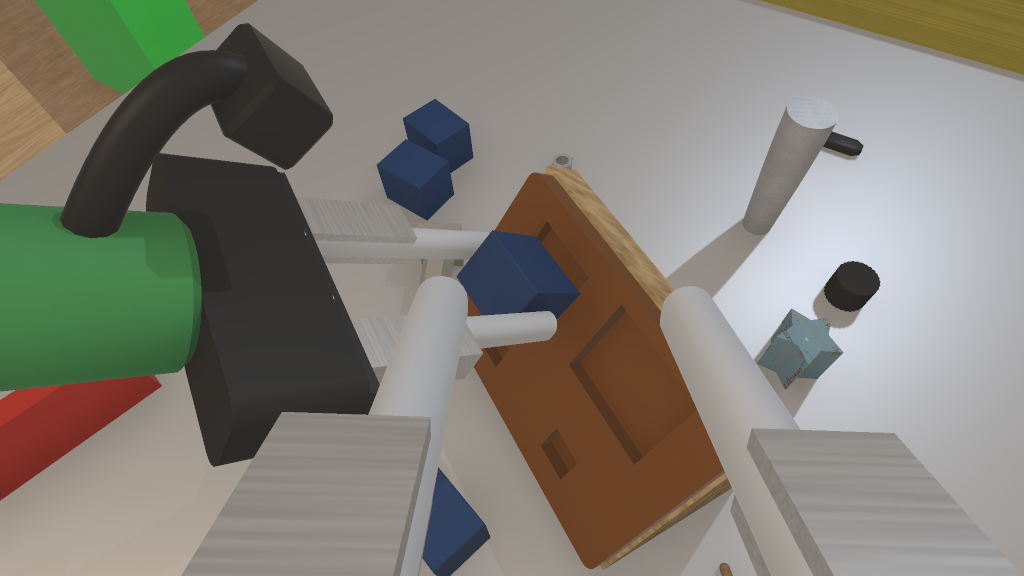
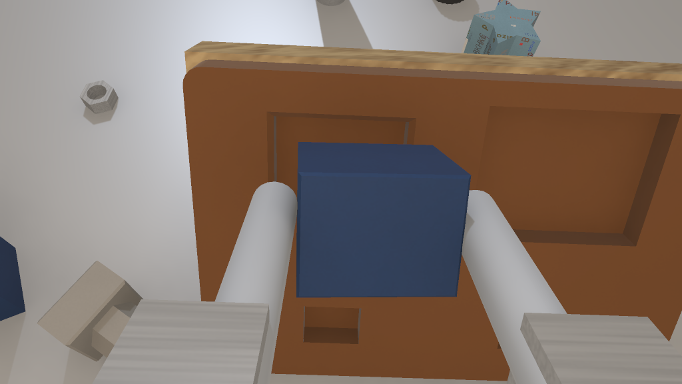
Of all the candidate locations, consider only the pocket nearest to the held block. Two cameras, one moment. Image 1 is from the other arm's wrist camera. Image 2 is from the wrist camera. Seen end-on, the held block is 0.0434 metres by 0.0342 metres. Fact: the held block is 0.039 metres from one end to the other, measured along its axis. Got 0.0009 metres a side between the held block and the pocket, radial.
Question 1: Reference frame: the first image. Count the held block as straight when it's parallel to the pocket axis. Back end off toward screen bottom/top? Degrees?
Toward screen top, 2°

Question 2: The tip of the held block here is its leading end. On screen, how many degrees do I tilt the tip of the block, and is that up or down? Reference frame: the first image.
2°, up

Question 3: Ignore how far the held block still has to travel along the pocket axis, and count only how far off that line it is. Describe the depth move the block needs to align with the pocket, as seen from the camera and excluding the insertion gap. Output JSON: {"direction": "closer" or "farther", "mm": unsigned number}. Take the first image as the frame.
{"direction": "farther", "mm": 2.9}

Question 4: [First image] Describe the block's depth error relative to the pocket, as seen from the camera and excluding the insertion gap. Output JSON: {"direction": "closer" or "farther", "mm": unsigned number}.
{"direction": "closer", "mm": 2.9}

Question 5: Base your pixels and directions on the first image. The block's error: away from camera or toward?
Toward the camera.

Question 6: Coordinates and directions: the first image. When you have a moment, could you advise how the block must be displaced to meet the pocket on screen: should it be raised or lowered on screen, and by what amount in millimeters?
Raised, 8.3 mm

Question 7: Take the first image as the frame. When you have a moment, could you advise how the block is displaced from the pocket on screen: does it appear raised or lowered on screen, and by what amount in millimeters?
Lowered, 8.3 mm

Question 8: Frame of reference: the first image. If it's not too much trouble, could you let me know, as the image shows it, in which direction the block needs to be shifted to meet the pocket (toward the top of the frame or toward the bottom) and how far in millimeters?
Toward the top of the frame, 8.3 mm

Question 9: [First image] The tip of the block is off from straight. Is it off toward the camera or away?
away
